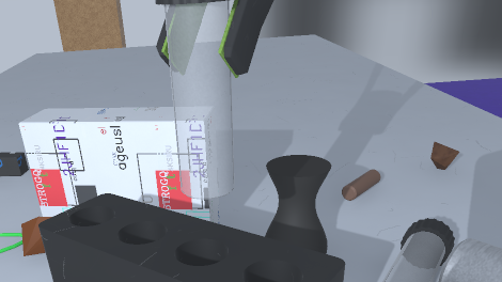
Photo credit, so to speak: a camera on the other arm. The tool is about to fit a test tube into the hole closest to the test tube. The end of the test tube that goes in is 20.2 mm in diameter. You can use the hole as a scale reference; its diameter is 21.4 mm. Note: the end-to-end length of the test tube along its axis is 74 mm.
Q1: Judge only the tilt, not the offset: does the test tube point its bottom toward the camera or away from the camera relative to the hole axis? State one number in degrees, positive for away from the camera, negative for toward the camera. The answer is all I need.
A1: 0.0
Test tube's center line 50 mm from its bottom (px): x=199, y=45
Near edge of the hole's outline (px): x=202, y=265
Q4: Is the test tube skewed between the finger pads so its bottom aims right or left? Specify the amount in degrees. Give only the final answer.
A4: 0.0 degrees
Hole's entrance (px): x=201, y=251
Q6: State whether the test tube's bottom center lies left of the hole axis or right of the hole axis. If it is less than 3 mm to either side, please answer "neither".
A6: Right
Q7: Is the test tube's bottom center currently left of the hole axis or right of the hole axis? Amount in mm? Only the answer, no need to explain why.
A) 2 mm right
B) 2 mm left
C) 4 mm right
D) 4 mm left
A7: C
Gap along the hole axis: 23 mm
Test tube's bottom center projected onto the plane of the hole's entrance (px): x=211, y=244
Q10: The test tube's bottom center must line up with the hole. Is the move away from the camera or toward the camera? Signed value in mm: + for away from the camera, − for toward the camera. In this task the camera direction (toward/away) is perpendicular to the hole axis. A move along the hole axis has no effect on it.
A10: -6
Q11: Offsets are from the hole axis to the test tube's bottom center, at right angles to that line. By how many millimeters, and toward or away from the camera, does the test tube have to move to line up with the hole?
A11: 6 mm toward the camera.
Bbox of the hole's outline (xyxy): [174, 238, 228, 265]
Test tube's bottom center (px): x=207, y=189
